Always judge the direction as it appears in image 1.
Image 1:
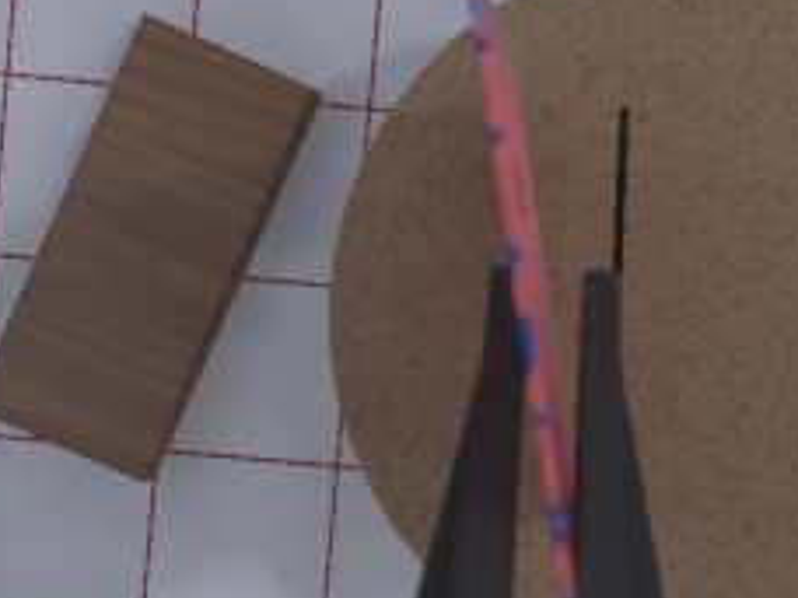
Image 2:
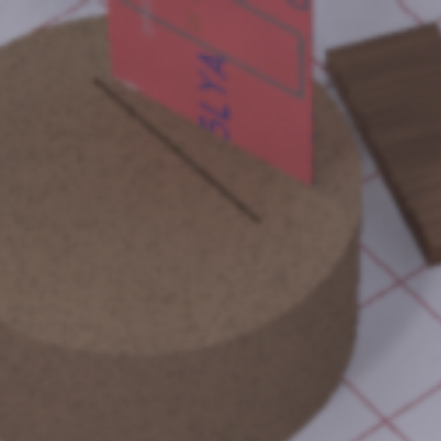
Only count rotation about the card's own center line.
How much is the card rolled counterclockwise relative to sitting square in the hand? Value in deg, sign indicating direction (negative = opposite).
+11
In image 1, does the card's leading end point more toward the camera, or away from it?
away
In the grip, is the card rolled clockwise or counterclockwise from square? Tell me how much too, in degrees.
counterclockwise, 11°
